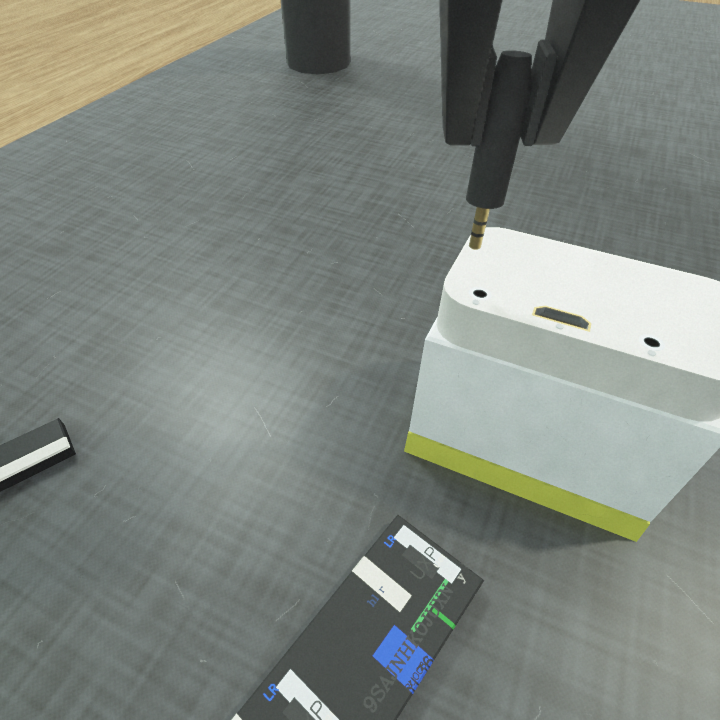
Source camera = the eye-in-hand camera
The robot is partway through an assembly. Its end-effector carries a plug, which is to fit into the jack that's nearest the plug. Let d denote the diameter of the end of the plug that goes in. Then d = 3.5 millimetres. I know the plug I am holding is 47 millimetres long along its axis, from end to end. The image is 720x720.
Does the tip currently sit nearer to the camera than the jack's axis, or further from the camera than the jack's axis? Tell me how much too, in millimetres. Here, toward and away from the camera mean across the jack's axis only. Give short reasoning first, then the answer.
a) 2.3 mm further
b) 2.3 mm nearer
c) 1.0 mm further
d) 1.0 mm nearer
Tip at (474, 247), jack at (480, 293)
Gap along the axis ≈ 14.0 mm
Pushed straight in, it lands at (465, 288)
Its miss has a component of 2.0 px further from the camera
Scale that way ≈ 1.93 px/mm
Offset = 2.0 / 1.93 = 1.0 mm
So: c
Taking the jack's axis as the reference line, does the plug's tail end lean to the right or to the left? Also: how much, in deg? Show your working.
Tip at (474, 247)
30 mm back along its center line: (498, 136)
If it were straight, that would be at (499, 137)
The difference has a component of 1.5 px to the left
At about 4.27 px/mm, that's 1.5 / 4.27 = 0.4 mm
Its tail end leans asin(0.4 / 30) = 1° that way, so its tip points to the right
So: 1 degree left
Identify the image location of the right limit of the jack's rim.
(487, 295)
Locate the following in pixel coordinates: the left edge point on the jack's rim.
(472, 292)
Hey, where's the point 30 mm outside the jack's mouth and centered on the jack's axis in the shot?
(504, 198)
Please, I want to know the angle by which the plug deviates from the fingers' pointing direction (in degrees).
10
